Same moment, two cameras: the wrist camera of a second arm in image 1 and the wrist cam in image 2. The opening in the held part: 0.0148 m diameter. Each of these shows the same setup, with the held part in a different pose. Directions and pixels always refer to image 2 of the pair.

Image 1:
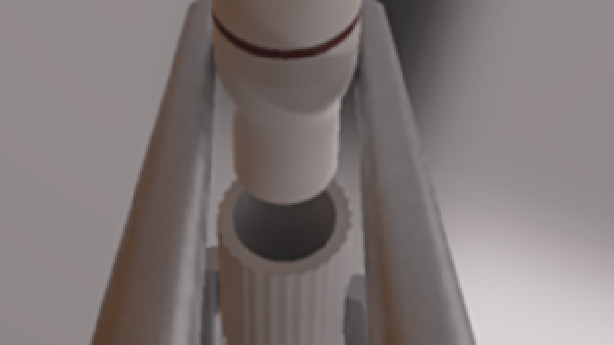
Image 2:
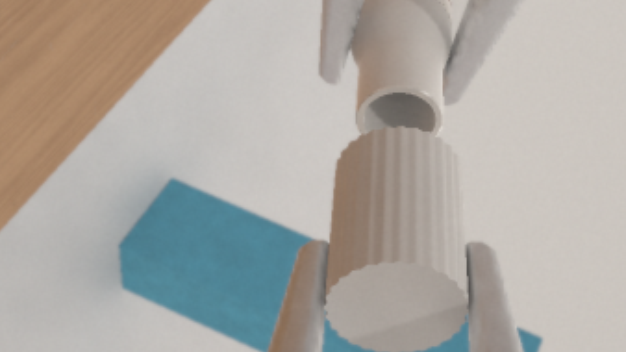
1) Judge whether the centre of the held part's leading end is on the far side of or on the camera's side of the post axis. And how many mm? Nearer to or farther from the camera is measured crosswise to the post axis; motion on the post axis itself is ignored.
0.0 mm

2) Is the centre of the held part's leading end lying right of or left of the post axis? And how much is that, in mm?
0.0 mm

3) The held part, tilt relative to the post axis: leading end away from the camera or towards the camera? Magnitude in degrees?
0.0°

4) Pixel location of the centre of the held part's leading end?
(398, 172)

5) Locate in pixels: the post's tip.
(399, 120)

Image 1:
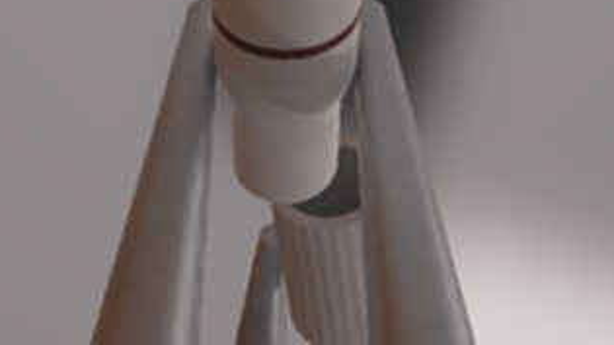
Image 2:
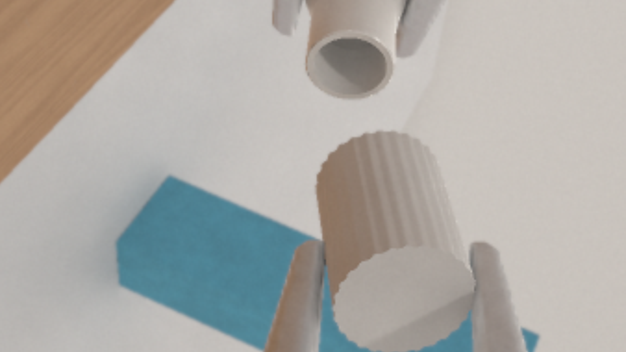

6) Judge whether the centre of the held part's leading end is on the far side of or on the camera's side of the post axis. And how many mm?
Far side, 9.7 mm

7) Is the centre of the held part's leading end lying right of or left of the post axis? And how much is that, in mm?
Right, 5.3 mm

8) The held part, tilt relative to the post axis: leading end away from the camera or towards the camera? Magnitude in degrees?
Away, 7.6°

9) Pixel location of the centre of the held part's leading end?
(378, 182)

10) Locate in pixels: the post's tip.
(350, 66)

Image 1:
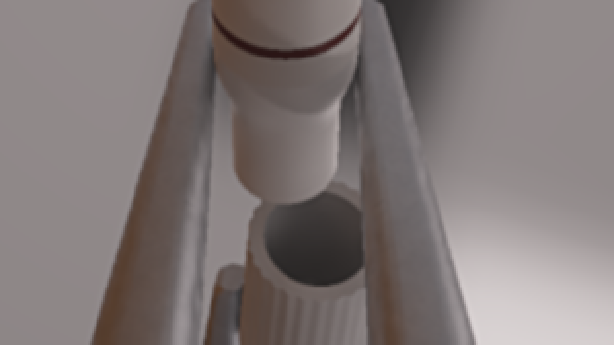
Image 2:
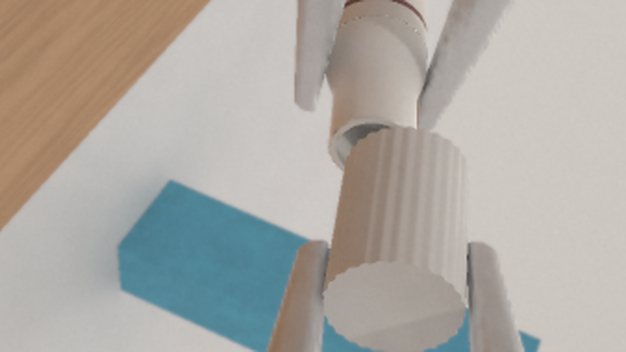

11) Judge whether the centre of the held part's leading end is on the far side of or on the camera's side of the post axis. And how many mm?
Camera's side, 4.2 mm

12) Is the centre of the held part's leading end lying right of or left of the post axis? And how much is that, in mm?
Right, 5.5 mm

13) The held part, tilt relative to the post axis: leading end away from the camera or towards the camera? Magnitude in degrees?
Towards, 0.1°

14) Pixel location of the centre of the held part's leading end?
(407, 173)

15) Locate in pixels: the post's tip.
(372, 150)

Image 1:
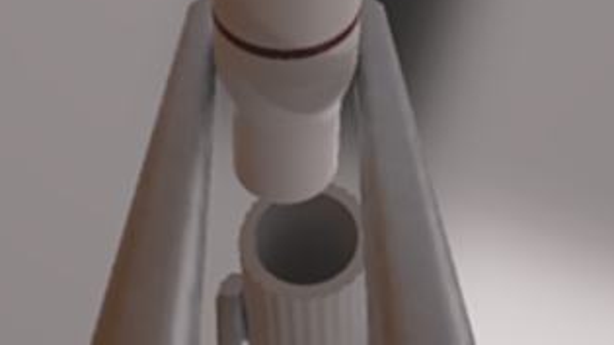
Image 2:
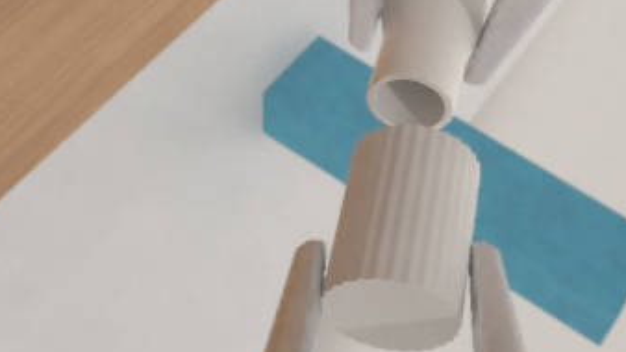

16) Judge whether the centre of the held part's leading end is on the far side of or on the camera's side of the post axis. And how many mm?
Camera's side, 2.3 mm

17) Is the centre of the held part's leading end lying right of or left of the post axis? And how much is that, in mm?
Right, 3.2 mm

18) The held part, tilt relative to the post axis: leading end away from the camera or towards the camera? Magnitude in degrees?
Towards, 1.7°

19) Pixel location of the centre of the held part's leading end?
(416, 164)

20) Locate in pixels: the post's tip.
(409, 104)

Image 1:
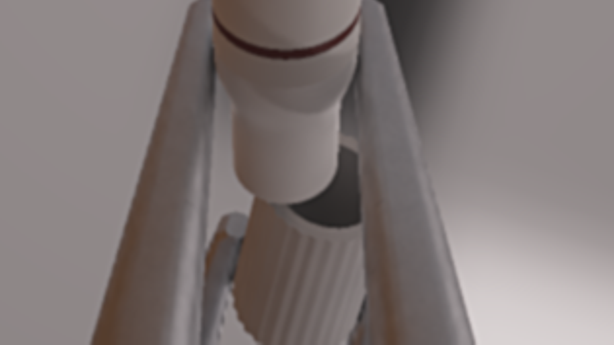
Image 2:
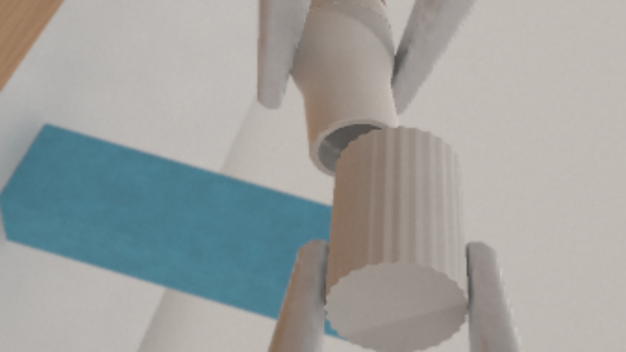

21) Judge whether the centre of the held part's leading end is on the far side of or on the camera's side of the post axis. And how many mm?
Far side, 1.8 mm

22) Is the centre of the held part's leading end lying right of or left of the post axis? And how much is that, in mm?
Right, 5.8 mm

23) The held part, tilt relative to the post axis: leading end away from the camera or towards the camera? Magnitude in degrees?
Away, 6.0°

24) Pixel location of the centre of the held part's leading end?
(398, 172)

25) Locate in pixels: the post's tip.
(356, 150)

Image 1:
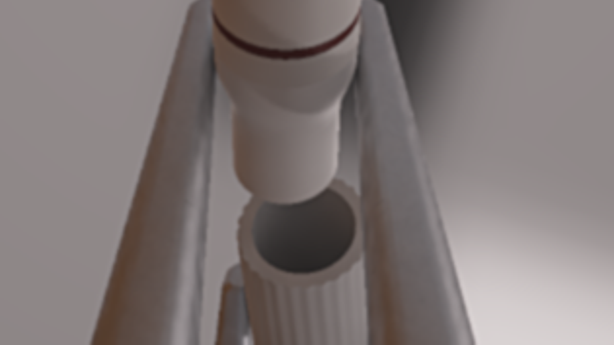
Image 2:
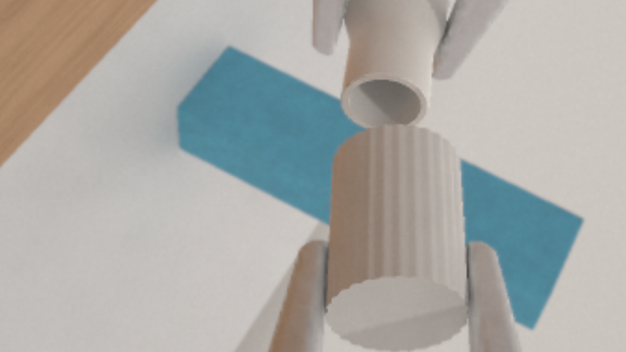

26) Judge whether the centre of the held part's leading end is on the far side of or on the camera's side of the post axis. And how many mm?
Camera's side, 0.9 mm

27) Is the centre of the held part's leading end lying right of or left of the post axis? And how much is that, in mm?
Right, 2.9 mm

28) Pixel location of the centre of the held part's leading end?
(396, 165)

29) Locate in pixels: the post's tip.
(384, 104)
